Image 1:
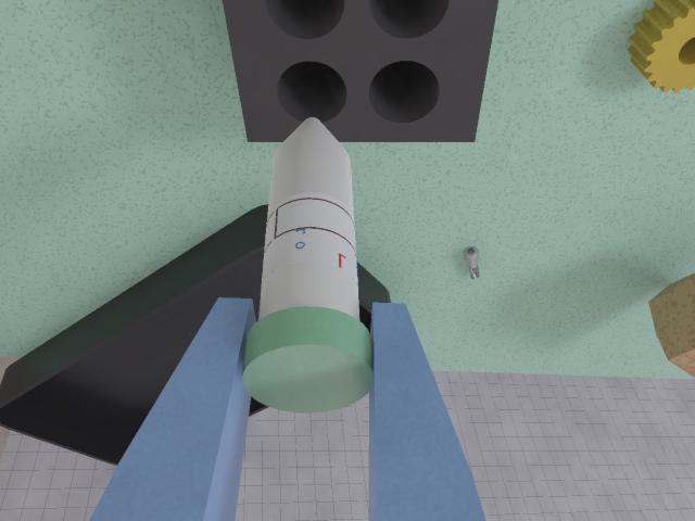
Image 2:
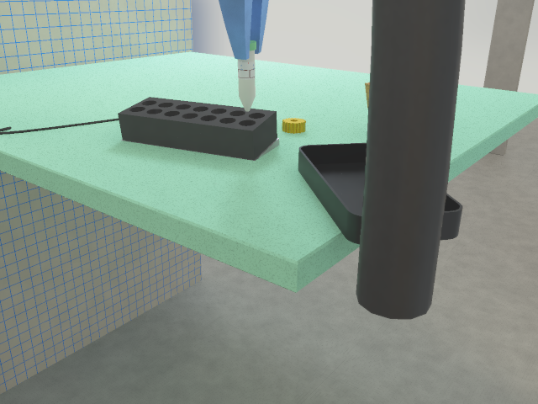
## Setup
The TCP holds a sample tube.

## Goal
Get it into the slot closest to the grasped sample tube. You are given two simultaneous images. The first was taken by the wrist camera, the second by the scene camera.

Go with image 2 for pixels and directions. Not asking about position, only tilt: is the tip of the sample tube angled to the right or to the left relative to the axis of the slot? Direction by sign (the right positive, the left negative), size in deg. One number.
-2
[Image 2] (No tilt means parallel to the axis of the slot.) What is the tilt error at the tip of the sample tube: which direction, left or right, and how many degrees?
Left, 2°
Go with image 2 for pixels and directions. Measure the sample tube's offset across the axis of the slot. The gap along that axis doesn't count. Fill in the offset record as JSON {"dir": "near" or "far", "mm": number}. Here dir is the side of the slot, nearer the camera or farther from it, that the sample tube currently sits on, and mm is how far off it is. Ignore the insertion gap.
{"dir": "far", "mm": 1}
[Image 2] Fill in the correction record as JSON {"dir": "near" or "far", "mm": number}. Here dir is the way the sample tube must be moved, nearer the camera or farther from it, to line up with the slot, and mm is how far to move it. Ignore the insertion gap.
{"dir": "near", "mm": 1}
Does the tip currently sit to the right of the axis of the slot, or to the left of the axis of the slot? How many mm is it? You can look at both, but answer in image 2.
1 mm right
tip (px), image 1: (312, 125)
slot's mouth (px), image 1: (311, 93)
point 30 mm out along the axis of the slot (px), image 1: (304, 152)
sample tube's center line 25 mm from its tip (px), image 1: (311, 180)
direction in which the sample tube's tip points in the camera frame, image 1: [-0.04, -0.74, 0.67]
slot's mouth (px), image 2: (247, 122)
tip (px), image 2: (247, 110)
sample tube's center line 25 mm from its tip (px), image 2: (247, 91)
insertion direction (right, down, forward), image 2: [0.04, 0.87, 0.49]
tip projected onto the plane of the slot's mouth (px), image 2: (248, 122)
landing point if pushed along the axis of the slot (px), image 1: (315, 95)
